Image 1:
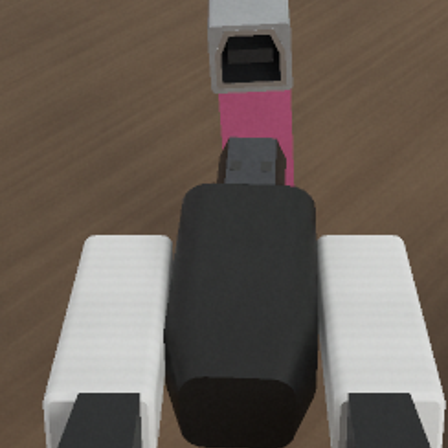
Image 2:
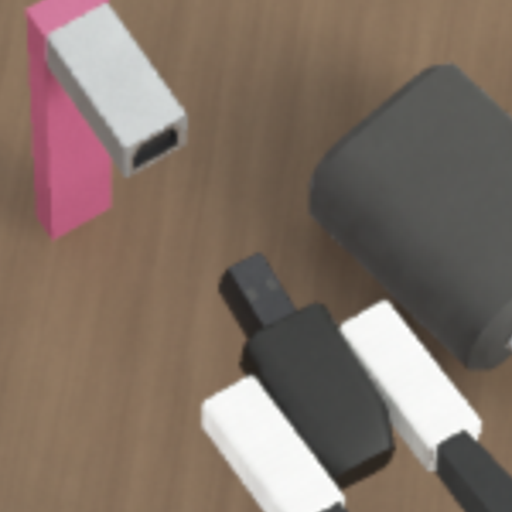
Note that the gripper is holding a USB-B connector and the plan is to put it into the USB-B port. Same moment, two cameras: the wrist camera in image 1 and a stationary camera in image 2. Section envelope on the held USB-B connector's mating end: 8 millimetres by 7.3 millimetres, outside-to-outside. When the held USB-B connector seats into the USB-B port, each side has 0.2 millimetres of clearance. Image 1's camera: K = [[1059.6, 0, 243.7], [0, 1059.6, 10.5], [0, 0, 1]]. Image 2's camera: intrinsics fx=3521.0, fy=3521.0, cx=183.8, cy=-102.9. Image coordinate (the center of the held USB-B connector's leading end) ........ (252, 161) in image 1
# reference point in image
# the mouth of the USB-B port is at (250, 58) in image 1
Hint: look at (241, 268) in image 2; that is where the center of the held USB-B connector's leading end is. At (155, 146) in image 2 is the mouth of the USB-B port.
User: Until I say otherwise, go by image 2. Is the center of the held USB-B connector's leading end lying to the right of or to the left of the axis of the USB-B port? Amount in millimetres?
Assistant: 0.0 mm
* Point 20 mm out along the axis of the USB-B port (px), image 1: (252, 138)
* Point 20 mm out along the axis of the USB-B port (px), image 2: (224, 244)
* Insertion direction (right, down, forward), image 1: [-0.01, -0.46, 0.89]
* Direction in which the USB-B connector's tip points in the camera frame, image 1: [0.04, -0.49, 0.87]
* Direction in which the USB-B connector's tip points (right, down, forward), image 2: [-0.49, -0.77, 0.40]
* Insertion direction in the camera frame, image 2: [-0.54, -0.73, 0.42]
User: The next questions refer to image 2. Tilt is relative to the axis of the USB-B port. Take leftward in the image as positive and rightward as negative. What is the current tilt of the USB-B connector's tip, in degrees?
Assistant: -3.5°
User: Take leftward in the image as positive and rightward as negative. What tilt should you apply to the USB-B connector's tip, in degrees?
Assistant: 3.5°
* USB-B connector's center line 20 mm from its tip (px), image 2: (306, 375)
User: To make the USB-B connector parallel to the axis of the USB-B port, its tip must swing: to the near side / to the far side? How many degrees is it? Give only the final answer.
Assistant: 1.1 degrees to the far side
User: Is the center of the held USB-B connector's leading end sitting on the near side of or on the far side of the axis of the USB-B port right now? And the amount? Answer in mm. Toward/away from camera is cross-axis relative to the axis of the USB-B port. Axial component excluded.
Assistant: 0.1 mm to the near side
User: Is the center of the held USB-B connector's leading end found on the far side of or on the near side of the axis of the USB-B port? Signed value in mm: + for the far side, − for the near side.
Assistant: -0.1
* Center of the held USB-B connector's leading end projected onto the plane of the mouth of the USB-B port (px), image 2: (155, 146)
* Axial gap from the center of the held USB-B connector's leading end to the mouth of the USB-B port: 24.8 mm
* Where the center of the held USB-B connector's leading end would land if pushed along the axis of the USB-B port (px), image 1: (250, 58)
